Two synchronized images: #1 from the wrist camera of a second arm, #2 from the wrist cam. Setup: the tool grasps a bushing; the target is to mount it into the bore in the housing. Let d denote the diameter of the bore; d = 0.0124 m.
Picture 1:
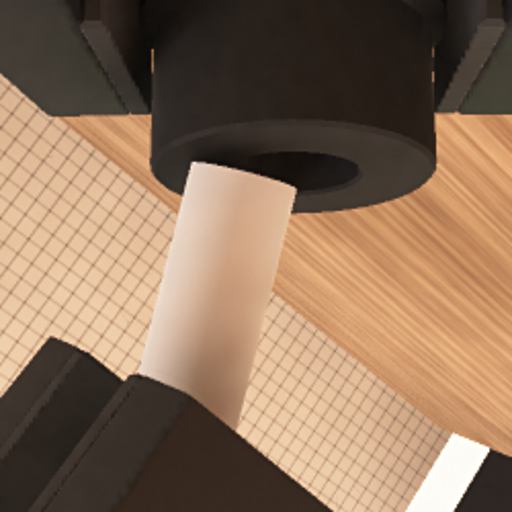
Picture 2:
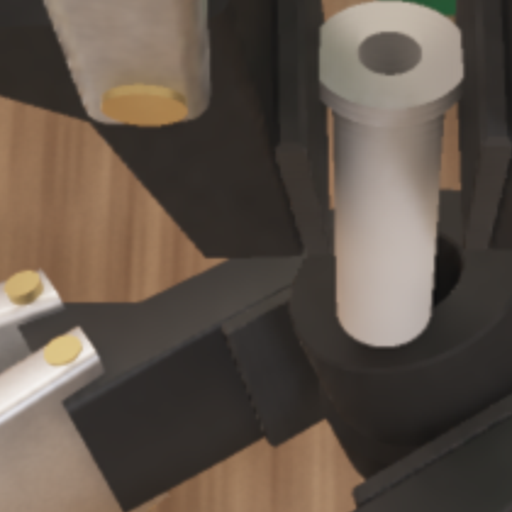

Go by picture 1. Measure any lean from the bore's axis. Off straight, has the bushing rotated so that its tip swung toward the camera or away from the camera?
Toward the camera
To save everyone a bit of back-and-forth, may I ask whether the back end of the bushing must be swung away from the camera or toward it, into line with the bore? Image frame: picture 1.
Toward
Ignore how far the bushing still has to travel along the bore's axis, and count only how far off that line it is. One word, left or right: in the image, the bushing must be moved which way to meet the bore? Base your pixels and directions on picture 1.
right
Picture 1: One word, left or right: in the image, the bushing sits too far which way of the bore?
left
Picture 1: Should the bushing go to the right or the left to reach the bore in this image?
The right
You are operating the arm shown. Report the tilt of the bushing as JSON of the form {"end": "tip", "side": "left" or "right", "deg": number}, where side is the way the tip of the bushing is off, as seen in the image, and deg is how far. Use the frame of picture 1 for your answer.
{"end": "tip", "side": "right", "deg": 14}
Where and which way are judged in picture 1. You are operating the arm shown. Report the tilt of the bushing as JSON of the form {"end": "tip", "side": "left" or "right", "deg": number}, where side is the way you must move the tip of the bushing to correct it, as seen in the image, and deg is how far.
{"end": "tip", "side": "left", "deg": 14}
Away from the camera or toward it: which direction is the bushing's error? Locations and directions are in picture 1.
Toward the camera.
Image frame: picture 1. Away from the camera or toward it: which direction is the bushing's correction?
Away from the camera.
